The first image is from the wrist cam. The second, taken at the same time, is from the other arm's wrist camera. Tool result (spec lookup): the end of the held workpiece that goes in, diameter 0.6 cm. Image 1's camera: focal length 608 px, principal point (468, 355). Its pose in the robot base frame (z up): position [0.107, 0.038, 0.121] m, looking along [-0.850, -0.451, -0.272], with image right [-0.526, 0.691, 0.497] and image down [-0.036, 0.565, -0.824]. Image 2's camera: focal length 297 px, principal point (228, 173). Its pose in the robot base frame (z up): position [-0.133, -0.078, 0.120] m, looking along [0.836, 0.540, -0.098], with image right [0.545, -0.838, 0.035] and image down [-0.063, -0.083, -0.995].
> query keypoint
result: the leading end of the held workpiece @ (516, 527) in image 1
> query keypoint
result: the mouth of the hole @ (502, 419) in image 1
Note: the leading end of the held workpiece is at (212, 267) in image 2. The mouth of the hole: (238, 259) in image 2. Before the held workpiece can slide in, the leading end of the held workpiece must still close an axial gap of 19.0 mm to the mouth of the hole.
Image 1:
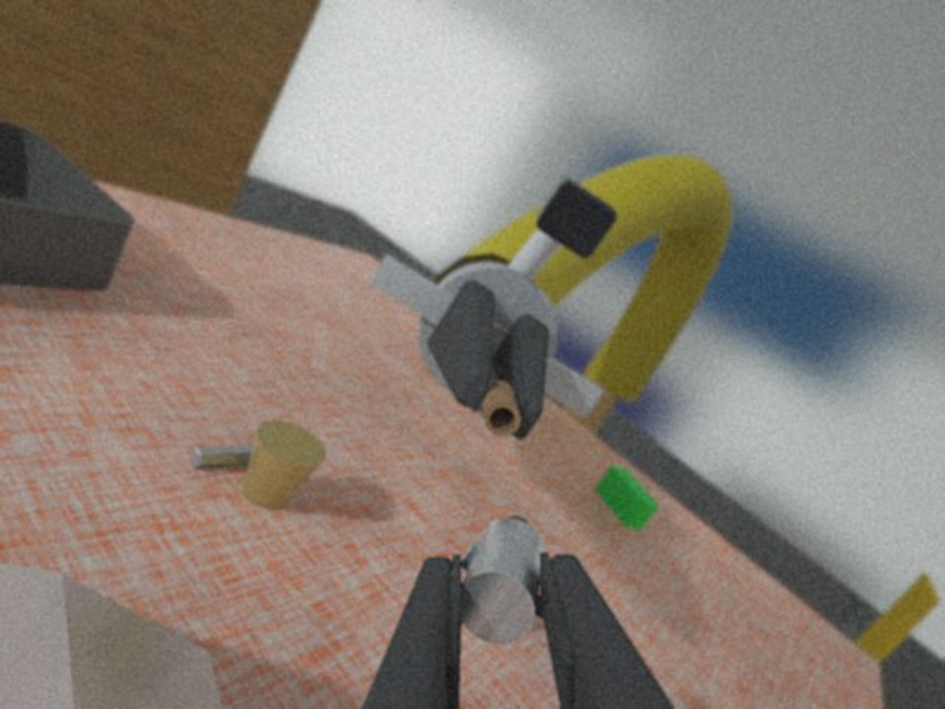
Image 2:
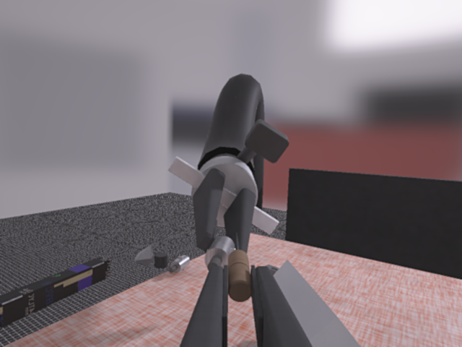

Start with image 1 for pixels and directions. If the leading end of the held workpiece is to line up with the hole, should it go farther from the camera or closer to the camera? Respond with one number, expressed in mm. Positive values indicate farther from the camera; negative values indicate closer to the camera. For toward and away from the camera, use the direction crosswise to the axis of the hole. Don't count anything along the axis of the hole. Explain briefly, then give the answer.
Image 1: tip at (516, 527), hole at (502, 419)
Image 2: tip at (212, 267), hole at (238, 259)
Let g be the gap along the axis, d the offset away from image 1's camera, and s the offset to the right in image 1
s ≈ -0.8 mm
In image 1 it looks 23.9 mm out along the axis: 0.29 g + 0.96 d + 0.01 s = 23.9
In image 2 it looks -3.5 mm out along the axis: 0.47 g - 0.62 d + 0.63 s = -3.5
Solving: g = 18.9 mm, d = 19.2 mm
Final answer: -19.2
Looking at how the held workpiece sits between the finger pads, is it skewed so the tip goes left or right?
right
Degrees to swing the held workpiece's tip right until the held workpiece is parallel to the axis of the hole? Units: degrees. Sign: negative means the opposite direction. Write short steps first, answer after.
Tip at (516, 527)
30 mm back along its center line: (495, 606)
If it were straight, that would be at (528, 607)
The difference has a component of 32.3 px left
At about 5.76 px/mm, that's 32.3 / 5.76 = 5.6 mm
Its rear end leans asin(5.6 / 30) = 11° that way, so its tip points right
Final answer: -11
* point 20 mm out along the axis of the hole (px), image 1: (507, 446)
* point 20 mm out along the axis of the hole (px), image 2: (236, 239)
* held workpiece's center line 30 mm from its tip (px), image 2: (223, 247)
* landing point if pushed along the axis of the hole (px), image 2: (210, 290)
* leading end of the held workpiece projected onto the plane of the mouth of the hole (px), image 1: (511, 492)
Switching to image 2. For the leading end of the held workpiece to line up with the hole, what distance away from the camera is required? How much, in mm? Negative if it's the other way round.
-15.2
